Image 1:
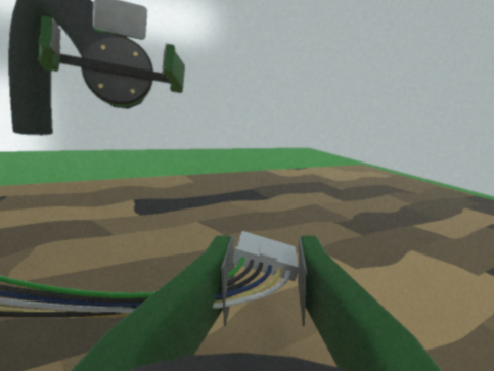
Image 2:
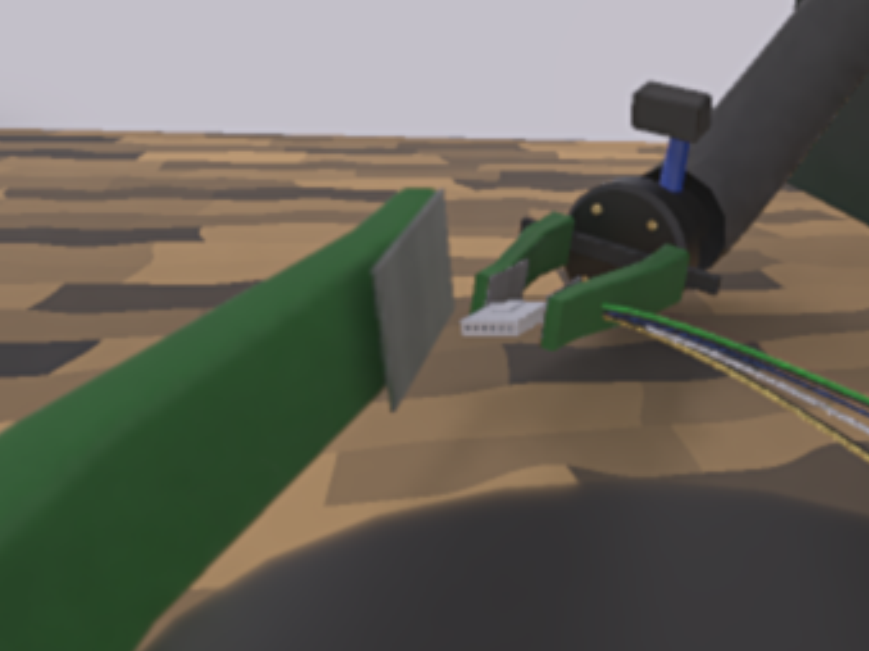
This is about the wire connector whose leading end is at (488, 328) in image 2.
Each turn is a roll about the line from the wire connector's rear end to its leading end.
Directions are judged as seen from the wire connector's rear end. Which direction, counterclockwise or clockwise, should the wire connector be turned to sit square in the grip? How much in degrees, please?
counterclockwise, 18°
